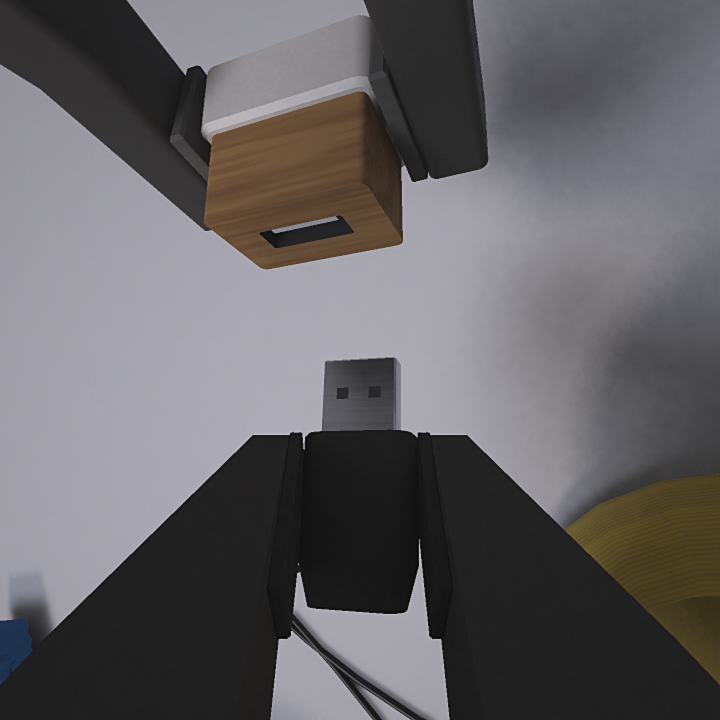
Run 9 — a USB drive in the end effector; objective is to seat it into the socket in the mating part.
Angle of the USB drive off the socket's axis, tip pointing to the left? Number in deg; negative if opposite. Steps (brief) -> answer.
Tip at (363, 362)
30 mm back along its center line: (358, 554)
If it were straight, that would be at (362, 554)
The difference has a component of 4.0 px to the left
At about 6.69 px/mm, that's 4.0 / 6.69 = 0.6 mm
Its rear end leans asin(0.6 / 30) = 1° that way, so its tip points to the right
=> -1
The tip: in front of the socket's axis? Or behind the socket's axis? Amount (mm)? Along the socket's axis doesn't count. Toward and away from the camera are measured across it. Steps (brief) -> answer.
Tip at (363, 362), socket at (306, 232)
Gap along the axis ≈ 12.1 mm
Pushed straight in, it lands at (363, 294)
Its miss has a component of 59.4 px away from the viewer
Scale that way ≈ 2.94 px/mm
Offset = 59.4 / 2.94 = 20.2 mm
=> 20.2 mm behind
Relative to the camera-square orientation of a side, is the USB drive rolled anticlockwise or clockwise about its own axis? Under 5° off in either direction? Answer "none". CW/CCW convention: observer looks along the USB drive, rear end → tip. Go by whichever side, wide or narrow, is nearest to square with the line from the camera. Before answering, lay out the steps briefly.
Across its tip, its midline runs from (328, 364) to (398, 360)
Square to the camera, that would run from (326, 361) to (399, 363)
So it's rolled about 16° anticlockwise
=> anticlockwise
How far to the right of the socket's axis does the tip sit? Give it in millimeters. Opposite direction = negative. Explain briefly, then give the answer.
Tip at (363, 362), socket at (306, 232)
Gap along the axis ≈ 12.1 mm
Pushed straight in, it lands at (363, 294)
Its miss has a component of 57.0 px to the right
Scale that way ≈ 6.53 px/mm
Offset = 57.0 / 6.53 = 8.7 mm
=> 8.7
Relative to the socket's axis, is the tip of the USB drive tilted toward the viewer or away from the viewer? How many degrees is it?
0°
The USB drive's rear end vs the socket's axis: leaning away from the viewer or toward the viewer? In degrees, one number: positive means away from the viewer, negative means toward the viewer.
0
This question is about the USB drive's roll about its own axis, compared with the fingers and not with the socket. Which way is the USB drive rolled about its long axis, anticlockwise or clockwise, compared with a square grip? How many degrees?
16° anticlockwise
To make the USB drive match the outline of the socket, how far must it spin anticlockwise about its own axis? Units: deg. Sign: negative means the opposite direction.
6
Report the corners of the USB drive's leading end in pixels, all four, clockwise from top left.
(324, 360), (395, 356), (401, 364), (332, 367)
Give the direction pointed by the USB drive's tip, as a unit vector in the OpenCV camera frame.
[0.02, -0.96, 0.29]
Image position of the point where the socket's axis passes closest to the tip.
(303, 316)
